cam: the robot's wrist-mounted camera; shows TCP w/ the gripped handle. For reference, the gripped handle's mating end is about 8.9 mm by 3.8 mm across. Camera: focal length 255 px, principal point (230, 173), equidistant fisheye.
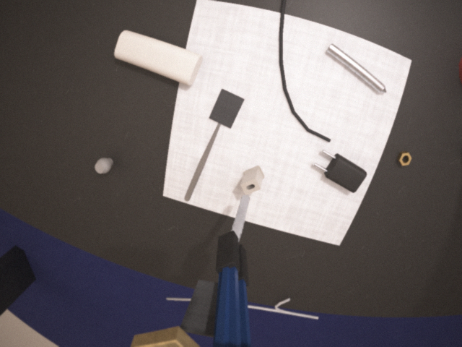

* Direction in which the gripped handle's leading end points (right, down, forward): [0.18, -0.38, 0.91]
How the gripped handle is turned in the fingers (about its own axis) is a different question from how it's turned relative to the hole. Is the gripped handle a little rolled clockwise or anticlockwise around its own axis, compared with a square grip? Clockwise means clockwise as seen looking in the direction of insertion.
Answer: Clockwise
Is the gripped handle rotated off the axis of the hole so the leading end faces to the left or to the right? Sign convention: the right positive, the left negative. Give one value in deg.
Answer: -1
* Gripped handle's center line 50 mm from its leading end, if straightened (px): (238, 222)
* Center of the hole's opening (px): (250, 187)
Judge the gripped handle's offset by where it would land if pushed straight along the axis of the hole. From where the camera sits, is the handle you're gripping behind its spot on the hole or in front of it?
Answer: In front
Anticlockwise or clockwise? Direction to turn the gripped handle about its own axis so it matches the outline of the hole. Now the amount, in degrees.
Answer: Can't tell exactly from this view: somewhere between 5° anticlockwise and 39° anticlockwise. A closer look or another angle would help.
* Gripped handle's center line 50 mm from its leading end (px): (238, 223)
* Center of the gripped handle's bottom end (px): (246, 196)
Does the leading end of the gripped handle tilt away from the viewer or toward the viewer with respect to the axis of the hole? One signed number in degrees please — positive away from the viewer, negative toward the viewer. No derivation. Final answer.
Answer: -1
